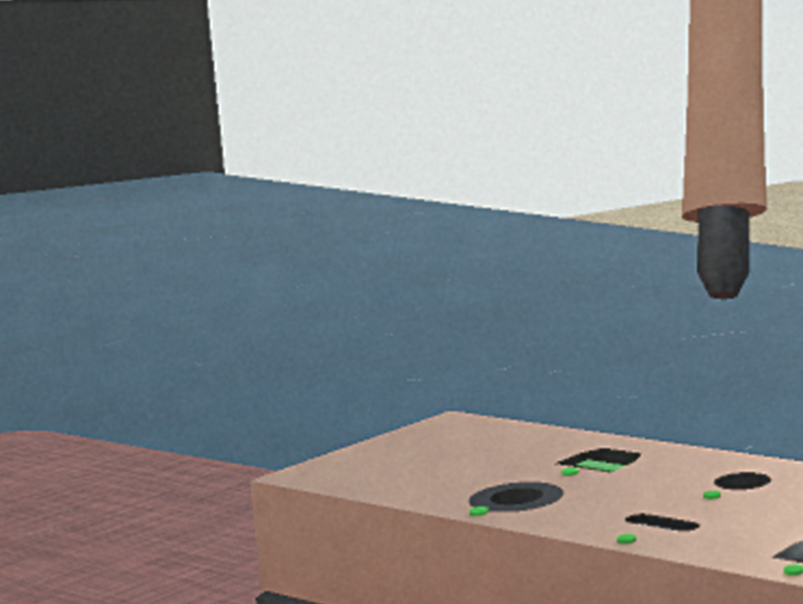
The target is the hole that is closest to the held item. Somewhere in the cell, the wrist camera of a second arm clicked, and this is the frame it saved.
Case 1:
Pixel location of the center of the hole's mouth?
(742, 480)
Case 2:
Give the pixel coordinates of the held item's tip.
(723, 295)
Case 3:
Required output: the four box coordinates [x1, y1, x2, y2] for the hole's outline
[714, 472, 770, 489]
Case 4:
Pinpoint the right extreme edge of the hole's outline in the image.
(770, 479)
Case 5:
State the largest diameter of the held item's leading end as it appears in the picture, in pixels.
29 px
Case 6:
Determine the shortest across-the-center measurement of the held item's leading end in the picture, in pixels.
7 px
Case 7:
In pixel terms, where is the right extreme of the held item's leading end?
(737, 295)
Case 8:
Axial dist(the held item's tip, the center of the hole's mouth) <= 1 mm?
No
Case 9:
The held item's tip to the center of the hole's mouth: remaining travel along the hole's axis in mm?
21 mm
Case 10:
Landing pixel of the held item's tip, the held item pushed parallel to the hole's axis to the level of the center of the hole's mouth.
(731, 481)
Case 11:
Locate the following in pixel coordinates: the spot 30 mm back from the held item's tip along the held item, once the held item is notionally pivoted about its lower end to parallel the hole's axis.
(710, 21)
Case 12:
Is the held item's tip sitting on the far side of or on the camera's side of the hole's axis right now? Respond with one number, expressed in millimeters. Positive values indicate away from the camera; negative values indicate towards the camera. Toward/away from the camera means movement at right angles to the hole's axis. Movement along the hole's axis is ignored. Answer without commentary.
0
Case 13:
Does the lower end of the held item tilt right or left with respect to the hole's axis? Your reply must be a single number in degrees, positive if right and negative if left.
-3
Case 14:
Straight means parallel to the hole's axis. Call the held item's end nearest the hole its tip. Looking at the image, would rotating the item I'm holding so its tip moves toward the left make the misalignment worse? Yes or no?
Yes
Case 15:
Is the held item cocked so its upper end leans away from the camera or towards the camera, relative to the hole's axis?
Away
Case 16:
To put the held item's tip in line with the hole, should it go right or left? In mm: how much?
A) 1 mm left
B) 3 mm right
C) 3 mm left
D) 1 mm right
D
